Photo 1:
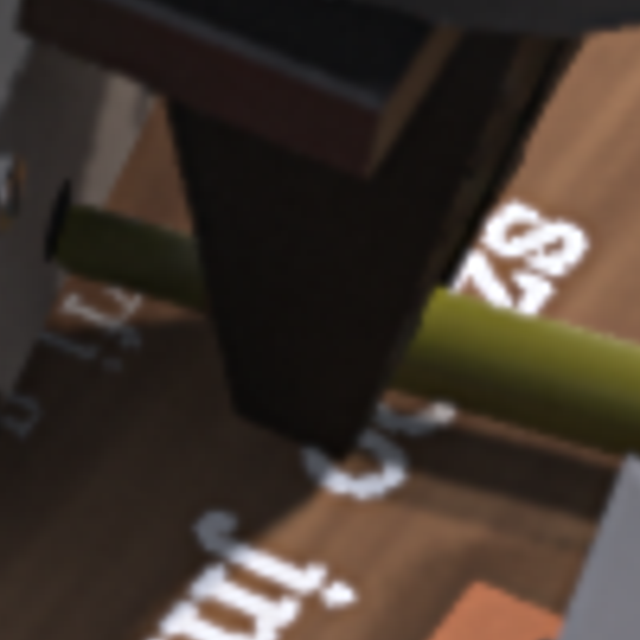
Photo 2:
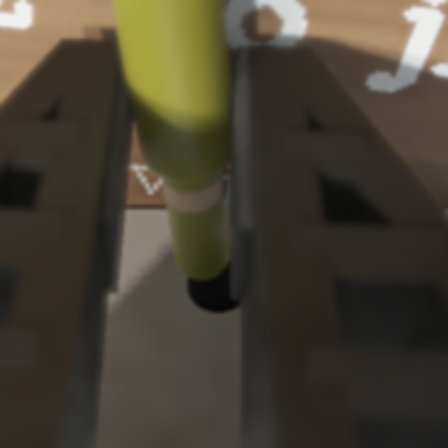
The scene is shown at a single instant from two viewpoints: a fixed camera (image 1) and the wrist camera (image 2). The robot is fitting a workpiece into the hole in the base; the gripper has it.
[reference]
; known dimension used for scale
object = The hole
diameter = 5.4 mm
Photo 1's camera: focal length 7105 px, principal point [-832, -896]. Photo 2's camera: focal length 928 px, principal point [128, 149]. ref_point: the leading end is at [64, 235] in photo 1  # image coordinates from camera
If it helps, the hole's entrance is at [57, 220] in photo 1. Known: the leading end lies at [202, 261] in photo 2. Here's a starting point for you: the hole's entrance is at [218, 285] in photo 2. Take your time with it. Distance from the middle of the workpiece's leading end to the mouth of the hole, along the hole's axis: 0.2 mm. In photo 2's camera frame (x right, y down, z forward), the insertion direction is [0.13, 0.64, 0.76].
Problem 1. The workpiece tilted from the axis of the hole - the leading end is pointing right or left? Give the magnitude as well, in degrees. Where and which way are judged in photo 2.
0 deg

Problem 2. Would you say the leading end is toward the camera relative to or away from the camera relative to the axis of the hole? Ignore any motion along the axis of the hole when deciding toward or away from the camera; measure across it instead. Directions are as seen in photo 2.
Away

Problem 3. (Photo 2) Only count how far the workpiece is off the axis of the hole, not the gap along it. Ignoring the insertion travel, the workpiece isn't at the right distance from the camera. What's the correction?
Bring it closer to the camera.

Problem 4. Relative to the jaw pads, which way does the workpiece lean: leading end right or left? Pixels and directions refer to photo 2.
Right

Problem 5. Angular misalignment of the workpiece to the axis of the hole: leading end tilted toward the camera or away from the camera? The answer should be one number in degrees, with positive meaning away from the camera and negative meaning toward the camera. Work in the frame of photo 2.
-2

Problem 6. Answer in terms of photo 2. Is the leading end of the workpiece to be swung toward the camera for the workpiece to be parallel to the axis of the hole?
No
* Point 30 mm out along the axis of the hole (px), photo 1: [515, 347]
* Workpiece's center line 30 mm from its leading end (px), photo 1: [519, 369]
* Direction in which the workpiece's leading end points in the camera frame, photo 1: [-0.92, -0.23, 0.32]
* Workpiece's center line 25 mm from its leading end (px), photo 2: [174, 49]
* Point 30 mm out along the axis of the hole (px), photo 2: [192, 26]
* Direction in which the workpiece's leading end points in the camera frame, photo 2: [0.13, 0.67, 0.73]
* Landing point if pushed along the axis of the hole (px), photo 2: [202, 262]
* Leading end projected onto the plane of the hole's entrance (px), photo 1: [62, 234]

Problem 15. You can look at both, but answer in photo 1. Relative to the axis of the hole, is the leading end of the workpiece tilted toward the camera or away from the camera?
Toward

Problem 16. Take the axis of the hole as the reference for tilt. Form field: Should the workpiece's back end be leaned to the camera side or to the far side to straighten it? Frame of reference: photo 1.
The back end should be leaned 2° to the camera side.

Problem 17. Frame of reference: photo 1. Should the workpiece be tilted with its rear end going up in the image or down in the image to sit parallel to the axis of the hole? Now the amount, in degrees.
Up, 1 deg
